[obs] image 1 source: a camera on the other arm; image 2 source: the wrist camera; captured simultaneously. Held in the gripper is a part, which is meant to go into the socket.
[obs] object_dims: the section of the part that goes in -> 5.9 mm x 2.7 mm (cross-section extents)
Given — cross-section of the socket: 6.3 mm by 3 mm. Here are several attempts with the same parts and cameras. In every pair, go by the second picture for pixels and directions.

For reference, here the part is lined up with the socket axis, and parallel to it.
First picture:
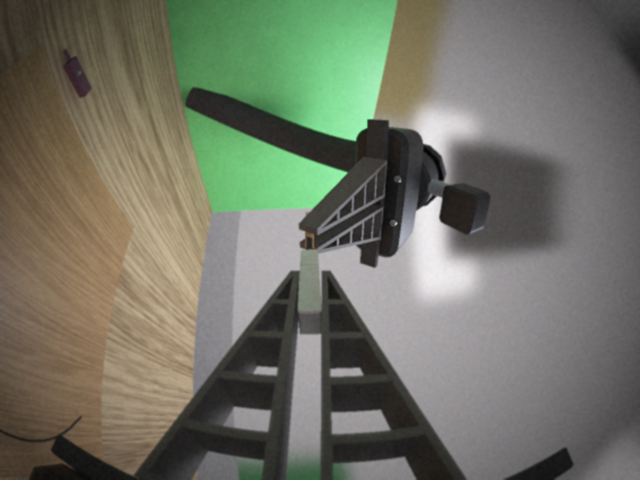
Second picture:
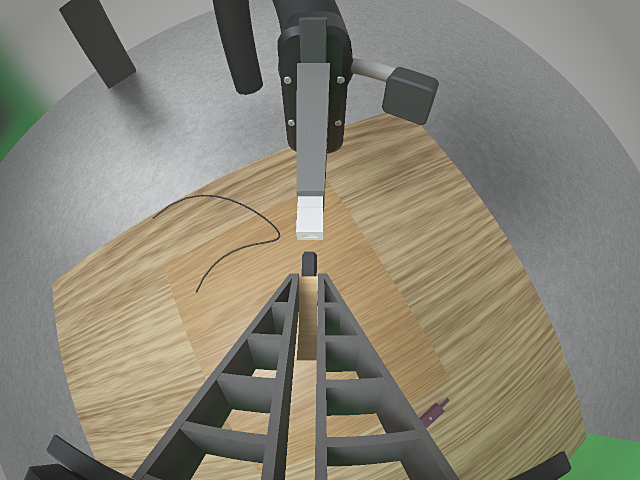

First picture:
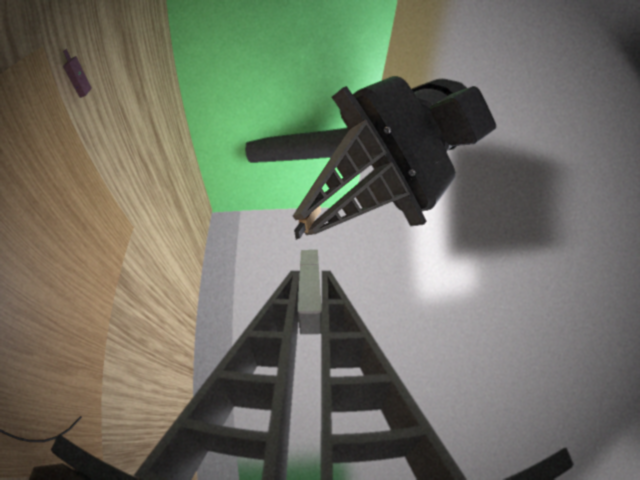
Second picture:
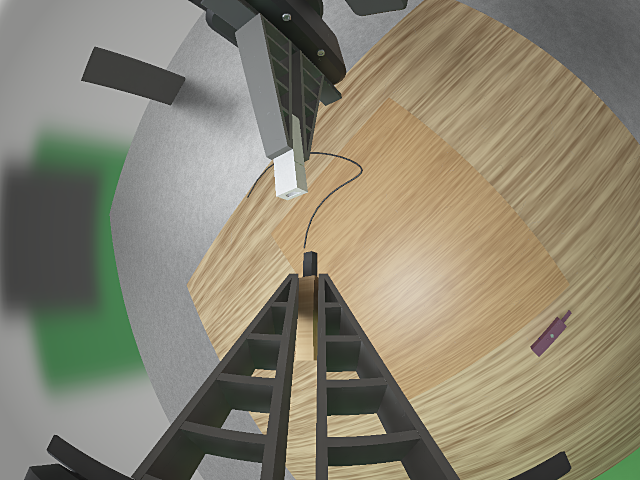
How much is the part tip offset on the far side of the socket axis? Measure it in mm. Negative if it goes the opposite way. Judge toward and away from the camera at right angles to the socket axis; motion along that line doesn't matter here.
+5
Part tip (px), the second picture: x=309, y=253
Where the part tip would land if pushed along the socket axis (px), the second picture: x=302, y=197
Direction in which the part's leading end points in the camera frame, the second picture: [0.00, -0.90, 0.44]

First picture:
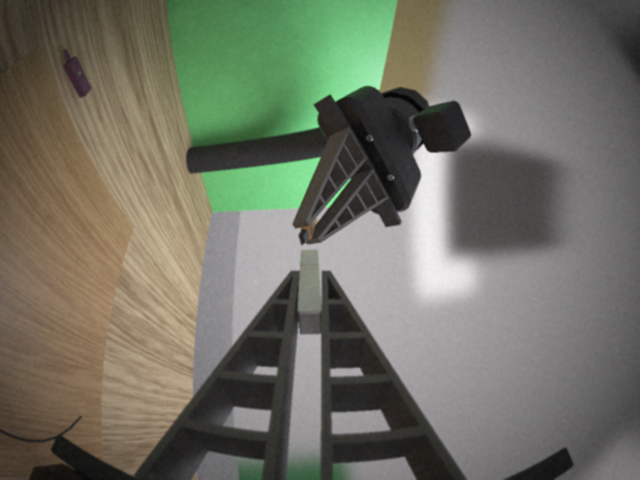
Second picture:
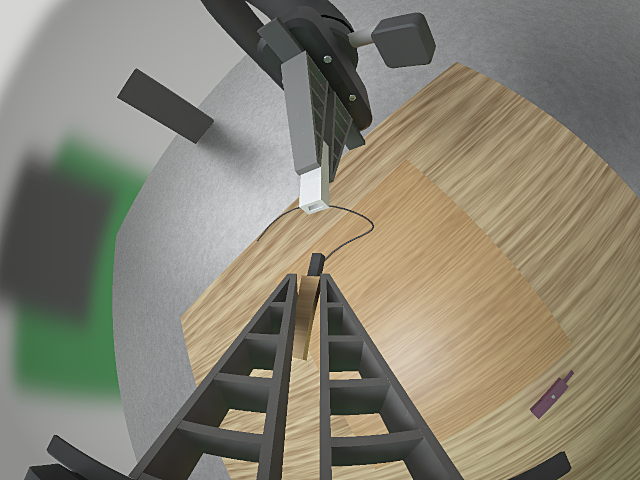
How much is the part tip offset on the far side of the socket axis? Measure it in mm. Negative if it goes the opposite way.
+3
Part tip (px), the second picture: x=317, y=254
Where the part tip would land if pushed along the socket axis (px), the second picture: x=318, y=211
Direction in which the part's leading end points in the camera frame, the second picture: [0.19, -0.84, 0.50]

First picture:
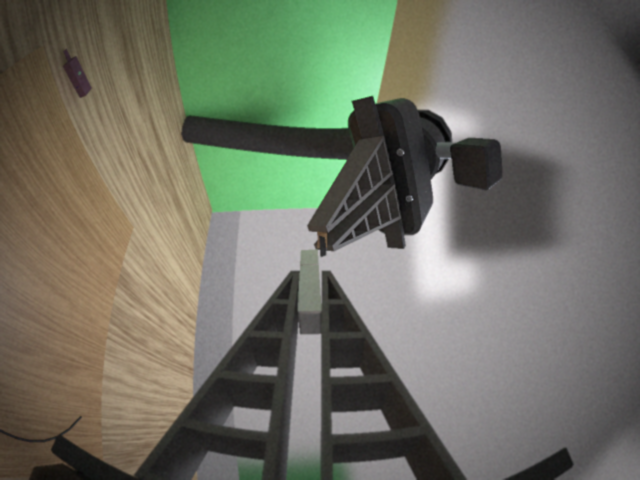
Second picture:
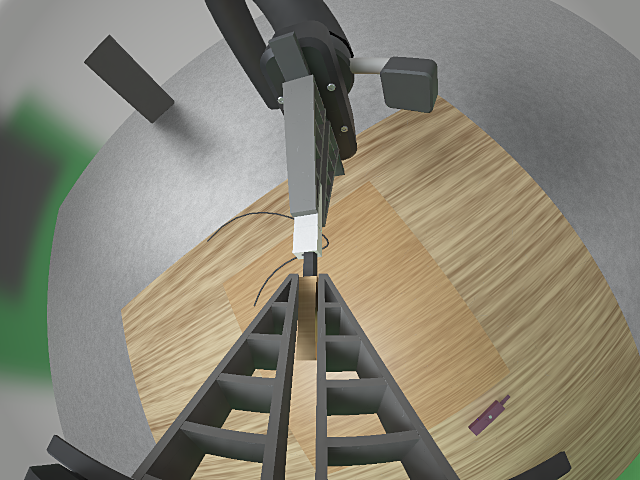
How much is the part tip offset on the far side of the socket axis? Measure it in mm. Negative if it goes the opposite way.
-7
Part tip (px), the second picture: x=309, y=253
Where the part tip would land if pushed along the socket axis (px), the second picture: x=309, y=248
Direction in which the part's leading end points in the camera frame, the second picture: [0.00, -0.90, 0.44]
